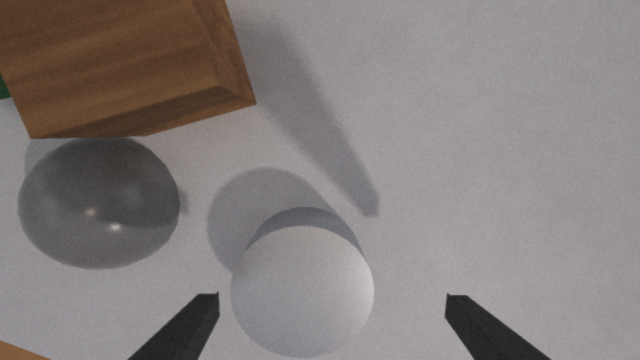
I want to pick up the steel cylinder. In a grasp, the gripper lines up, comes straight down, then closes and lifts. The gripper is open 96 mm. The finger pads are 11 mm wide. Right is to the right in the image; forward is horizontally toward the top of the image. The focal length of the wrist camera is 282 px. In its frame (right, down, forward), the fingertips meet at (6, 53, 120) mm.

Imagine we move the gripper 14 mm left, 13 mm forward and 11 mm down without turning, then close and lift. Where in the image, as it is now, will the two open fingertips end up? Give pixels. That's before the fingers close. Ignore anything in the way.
(193, 262) and (405, 264)

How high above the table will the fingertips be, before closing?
36 mm

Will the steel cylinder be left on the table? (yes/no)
yes

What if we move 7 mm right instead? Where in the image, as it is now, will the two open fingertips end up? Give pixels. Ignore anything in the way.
(236, 303) and (461, 304)

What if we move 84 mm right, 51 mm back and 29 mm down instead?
(393, 353) and (561, 353)

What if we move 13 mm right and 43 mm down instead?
(266, 258) and (433, 260)

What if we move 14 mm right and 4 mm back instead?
(252, 311) and (476, 312)

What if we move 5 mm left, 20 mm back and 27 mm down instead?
(228, 307) and (409, 308)
